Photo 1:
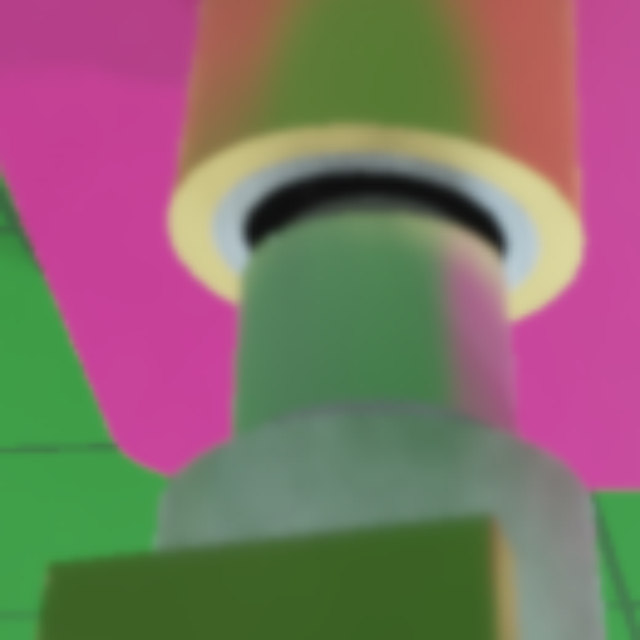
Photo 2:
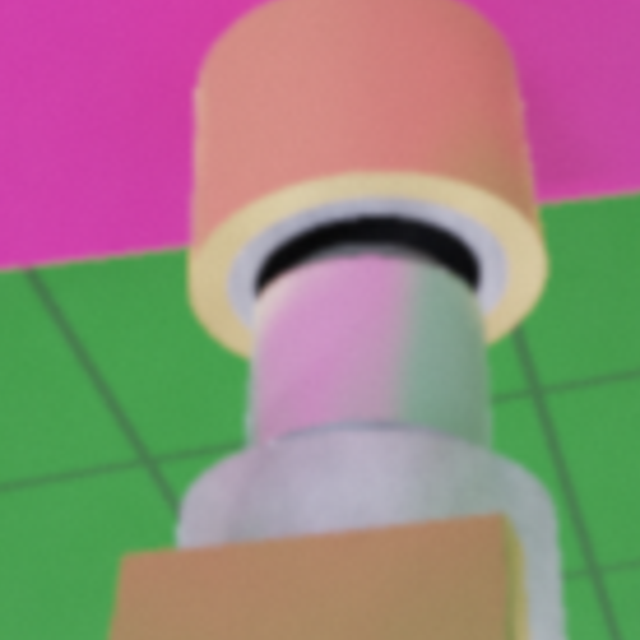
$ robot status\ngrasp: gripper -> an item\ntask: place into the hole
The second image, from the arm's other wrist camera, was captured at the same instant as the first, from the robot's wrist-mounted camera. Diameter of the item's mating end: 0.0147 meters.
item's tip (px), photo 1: (372, 249)
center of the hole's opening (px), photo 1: (374, 240)
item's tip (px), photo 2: (370, 288)
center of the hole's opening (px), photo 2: (368, 281)
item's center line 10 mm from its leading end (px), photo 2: (368, 449)
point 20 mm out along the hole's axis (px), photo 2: (388, 623)
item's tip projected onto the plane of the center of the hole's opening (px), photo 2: (369, 281)
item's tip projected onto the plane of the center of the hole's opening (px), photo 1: (373, 240)

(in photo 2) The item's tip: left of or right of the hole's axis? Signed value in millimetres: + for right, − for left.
0.1

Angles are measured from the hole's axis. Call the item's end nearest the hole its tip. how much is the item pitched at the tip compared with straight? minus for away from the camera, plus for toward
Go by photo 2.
+2°

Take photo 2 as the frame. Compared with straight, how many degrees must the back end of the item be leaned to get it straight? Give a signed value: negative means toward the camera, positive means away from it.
-2°

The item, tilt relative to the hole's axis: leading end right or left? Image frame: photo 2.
right

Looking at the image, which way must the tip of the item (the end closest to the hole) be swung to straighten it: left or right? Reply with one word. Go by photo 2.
left
